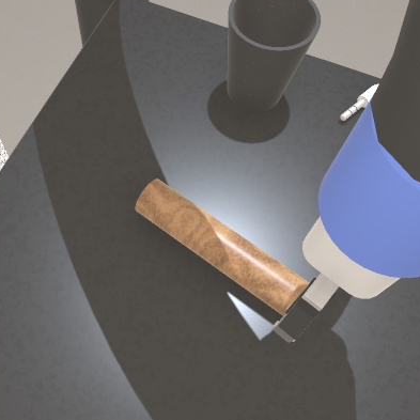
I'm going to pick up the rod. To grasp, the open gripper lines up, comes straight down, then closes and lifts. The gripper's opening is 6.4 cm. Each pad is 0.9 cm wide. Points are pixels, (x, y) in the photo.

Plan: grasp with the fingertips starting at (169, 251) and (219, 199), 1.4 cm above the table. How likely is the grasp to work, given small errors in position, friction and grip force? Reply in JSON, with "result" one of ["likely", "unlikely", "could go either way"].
{"result": "likely"}
